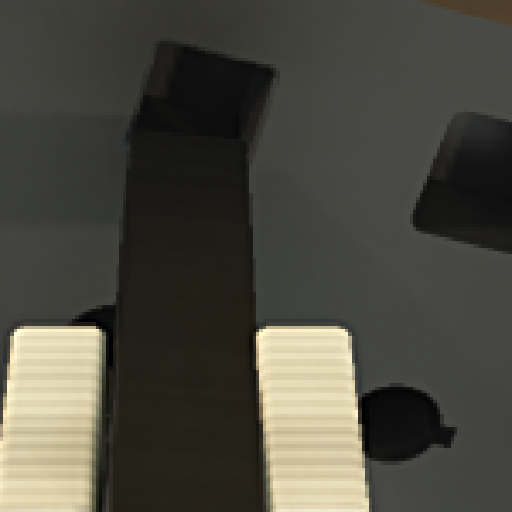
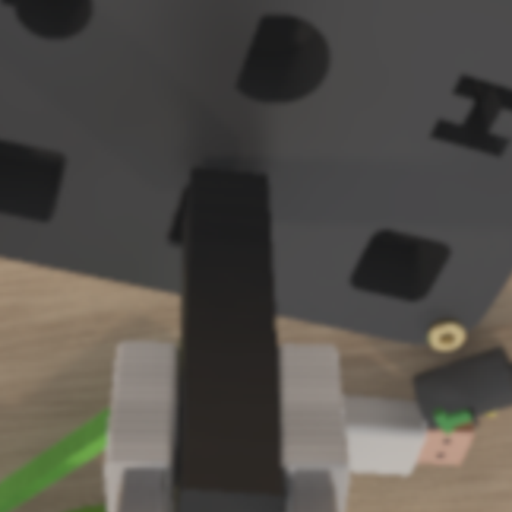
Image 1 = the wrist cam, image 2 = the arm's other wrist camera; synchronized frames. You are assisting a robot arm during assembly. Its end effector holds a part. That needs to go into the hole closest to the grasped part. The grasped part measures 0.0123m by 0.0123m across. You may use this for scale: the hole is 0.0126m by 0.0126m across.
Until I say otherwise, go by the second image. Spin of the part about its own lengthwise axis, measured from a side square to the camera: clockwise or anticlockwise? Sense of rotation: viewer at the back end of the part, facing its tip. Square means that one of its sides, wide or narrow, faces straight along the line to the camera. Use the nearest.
Clockwise

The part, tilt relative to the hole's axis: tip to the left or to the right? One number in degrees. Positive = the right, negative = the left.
0

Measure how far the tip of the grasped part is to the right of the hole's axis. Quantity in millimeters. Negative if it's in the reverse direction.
1.9

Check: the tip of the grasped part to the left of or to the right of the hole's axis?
Right

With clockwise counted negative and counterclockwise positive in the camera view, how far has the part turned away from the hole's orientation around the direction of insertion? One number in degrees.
+10°

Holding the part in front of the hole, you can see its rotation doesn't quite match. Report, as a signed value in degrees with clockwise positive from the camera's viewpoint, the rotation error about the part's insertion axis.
-10 degrees

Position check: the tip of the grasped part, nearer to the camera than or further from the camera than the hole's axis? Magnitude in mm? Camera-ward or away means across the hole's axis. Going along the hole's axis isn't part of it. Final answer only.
Nearer, 7.4 mm

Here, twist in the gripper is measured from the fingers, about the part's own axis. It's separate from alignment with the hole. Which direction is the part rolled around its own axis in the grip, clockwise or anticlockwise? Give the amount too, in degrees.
Clockwise, 6 degrees

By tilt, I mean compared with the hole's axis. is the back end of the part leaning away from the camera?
no
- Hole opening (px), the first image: (201, 110)
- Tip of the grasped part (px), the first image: (183, 185)
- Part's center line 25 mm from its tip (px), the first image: (182, 317)
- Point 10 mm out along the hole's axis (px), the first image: (202, 153)
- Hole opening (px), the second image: (213, 223)
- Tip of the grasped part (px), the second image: (225, 201)
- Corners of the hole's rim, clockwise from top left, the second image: (186, 186), (261, 203), (238, 258), (166, 242)
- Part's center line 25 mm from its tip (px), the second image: (226, 311)
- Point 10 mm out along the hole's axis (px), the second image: (212, 265)
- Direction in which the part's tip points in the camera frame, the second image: [-0.01, -0.72, 0.69]
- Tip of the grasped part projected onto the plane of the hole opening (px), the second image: (225, 189)
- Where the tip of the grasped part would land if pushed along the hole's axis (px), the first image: (183, 172)
